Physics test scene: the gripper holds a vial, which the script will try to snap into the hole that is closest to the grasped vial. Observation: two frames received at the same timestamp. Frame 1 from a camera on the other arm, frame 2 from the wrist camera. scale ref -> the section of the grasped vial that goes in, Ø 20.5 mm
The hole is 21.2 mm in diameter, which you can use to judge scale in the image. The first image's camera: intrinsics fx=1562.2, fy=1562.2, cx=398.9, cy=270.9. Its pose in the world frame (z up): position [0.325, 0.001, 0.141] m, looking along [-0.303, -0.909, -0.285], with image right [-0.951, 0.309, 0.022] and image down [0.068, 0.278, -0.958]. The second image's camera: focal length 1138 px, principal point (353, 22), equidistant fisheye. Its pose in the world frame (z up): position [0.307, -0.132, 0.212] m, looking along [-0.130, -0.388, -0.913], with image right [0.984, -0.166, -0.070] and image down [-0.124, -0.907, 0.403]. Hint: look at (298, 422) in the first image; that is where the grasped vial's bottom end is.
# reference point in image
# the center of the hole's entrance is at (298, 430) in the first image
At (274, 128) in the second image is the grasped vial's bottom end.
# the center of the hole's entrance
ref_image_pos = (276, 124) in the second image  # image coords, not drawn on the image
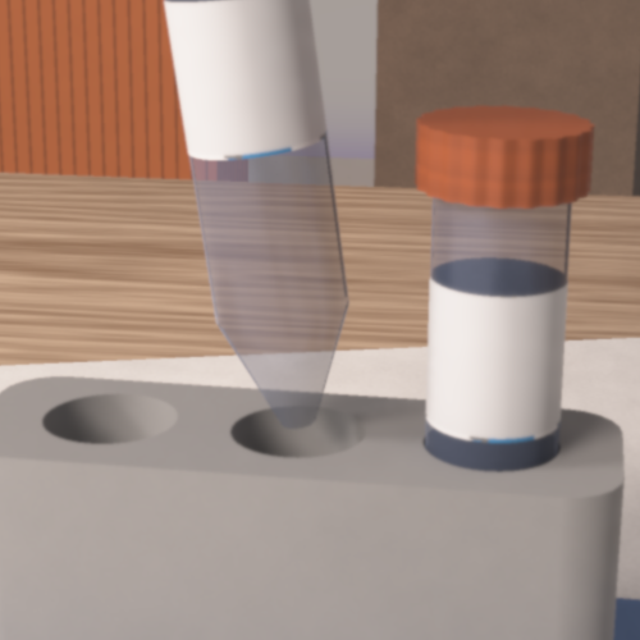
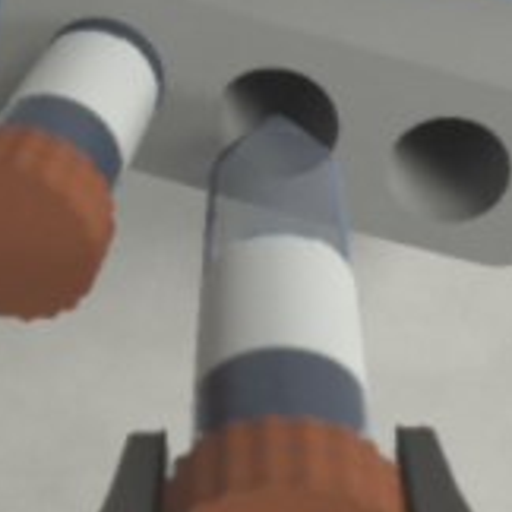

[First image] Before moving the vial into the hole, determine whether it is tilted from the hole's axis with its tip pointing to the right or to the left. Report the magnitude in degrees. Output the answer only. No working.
Right, 8°

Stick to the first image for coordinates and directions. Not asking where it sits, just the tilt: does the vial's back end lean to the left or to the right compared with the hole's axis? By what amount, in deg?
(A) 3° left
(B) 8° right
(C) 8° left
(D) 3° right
C

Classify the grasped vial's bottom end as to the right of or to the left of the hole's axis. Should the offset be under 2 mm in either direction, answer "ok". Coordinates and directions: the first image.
ok

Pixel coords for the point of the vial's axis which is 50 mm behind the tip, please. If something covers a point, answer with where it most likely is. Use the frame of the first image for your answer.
(253, 108)

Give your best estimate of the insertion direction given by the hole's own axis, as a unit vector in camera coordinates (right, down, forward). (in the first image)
[-0.02, 0.96, 0.29]

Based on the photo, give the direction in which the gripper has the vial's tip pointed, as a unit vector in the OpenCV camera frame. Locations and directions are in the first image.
[0.12, 0.95, 0.29]

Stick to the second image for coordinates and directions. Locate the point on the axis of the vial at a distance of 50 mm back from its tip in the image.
(278, 319)

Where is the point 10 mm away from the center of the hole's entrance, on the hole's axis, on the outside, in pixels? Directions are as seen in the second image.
(268, 154)

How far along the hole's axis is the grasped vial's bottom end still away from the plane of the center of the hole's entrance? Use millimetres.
1.5 mm

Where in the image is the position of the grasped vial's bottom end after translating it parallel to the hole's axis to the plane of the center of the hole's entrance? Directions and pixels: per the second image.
(275, 123)

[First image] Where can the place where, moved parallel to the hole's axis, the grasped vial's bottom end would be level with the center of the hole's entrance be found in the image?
(298, 430)
